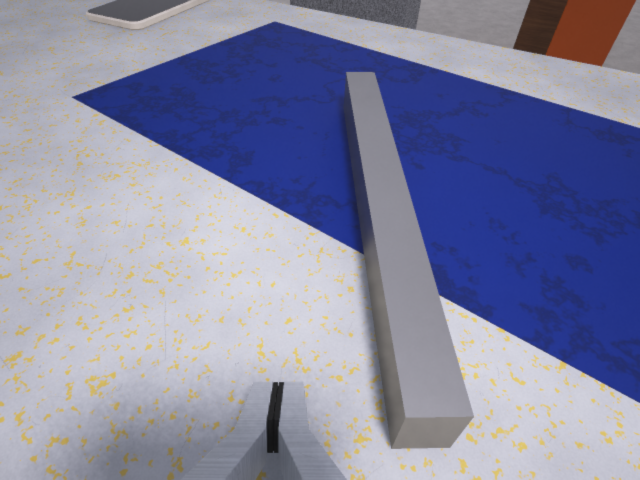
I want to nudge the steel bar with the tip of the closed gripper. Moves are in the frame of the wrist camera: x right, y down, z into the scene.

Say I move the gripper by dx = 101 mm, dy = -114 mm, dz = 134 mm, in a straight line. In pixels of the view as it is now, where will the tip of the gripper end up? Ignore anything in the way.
(445, 153)

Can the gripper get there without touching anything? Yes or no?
No
